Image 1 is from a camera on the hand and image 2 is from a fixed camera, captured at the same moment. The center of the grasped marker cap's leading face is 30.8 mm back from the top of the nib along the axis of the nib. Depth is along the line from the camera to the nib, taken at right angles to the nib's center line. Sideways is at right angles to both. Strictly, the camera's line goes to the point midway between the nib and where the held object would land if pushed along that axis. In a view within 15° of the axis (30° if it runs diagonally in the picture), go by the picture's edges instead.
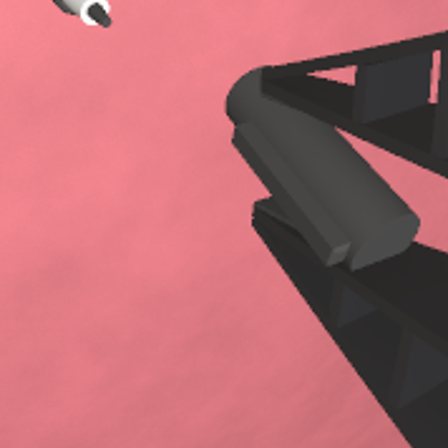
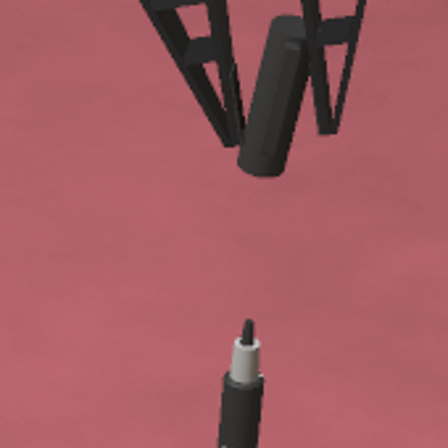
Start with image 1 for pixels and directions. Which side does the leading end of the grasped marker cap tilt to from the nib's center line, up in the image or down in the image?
Up

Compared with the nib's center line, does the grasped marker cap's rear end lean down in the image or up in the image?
Down

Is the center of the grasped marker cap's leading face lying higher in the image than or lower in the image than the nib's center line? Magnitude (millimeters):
7.0 mm higher

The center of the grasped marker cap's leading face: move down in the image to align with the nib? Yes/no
Yes

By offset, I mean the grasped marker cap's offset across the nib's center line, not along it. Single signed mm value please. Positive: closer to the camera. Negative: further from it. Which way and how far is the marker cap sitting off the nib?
-6.0

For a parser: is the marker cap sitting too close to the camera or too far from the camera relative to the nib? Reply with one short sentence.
It is too far from the camera.

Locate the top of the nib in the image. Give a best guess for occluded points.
(107, 22)

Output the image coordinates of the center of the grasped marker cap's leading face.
(254, 93)

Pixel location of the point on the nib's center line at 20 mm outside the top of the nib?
(161, 76)

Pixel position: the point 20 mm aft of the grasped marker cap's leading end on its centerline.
(333, 185)

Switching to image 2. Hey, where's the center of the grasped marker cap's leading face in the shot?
(260, 166)

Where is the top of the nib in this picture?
(249, 320)

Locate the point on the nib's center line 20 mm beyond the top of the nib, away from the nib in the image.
(257, 235)

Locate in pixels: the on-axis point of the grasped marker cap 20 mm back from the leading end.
(282, 78)

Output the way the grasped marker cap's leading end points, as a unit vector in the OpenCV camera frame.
[-0.10, 0.75, 0.65]

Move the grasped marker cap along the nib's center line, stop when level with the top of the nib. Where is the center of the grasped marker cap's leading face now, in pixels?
(247, 299)

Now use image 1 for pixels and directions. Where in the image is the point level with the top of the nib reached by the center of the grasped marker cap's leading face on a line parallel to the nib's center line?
(155, 11)

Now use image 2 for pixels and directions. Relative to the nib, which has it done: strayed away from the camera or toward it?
away
